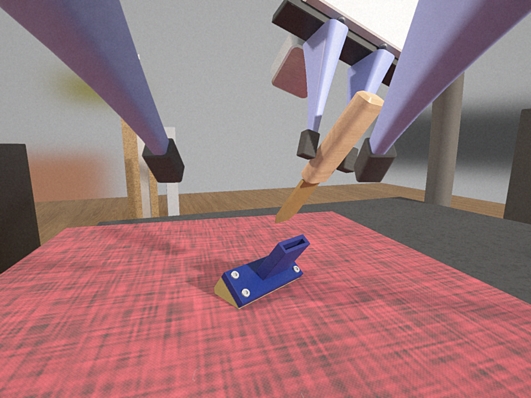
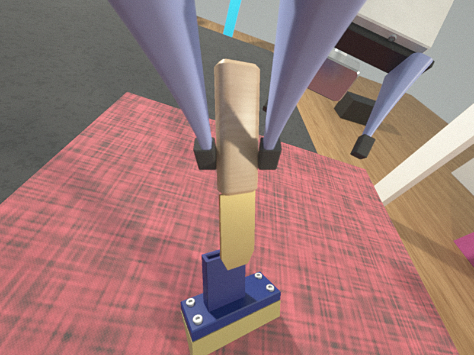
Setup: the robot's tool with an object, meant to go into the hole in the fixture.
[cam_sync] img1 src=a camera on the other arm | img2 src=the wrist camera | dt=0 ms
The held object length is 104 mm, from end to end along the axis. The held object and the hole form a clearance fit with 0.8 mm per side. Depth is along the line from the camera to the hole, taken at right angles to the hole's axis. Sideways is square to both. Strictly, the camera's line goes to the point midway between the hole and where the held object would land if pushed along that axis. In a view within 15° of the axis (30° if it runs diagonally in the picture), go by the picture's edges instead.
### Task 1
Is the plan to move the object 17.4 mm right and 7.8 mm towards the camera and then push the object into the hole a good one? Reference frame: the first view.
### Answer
Yes. It's already straight, so go ahead.

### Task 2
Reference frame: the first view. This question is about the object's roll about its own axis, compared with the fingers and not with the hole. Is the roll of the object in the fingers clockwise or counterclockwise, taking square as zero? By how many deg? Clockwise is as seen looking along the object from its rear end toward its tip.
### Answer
counterclockwise, 28.4°

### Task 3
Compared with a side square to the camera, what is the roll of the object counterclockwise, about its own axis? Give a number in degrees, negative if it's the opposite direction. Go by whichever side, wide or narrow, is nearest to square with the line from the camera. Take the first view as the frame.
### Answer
-26.4

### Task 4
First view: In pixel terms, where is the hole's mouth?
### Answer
[294, 243]

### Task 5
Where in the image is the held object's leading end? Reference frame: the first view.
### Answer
[281, 221]

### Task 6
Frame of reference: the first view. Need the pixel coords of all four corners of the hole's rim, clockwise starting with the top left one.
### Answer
[282, 244], [302, 237], [305, 241], [286, 249]

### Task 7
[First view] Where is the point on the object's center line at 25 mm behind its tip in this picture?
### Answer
[298, 198]

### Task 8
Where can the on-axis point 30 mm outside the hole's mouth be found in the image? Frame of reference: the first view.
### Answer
[317, 216]

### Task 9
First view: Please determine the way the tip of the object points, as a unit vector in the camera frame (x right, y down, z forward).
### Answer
[-0.44, 0.69, 0.58]

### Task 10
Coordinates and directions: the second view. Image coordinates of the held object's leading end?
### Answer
[237, 266]

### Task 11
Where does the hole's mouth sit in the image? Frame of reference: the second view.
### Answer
[223, 252]

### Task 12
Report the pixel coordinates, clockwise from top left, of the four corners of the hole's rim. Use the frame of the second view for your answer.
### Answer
[206, 255], [237, 246], [240, 249], [209, 258]

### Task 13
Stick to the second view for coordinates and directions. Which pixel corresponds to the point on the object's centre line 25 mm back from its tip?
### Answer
[237, 225]

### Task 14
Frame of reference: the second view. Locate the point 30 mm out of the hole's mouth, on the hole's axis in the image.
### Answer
[223, 208]

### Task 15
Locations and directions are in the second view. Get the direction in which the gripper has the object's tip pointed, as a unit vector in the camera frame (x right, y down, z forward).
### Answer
[0.00, 0.98, 0.22]

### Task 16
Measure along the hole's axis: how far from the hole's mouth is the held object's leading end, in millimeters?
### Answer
1.8 mm

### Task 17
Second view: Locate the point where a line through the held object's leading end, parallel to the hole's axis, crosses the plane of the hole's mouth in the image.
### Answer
[237, 269]

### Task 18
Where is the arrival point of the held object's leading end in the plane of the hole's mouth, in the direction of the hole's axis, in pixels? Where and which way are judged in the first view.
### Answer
[280, 223]
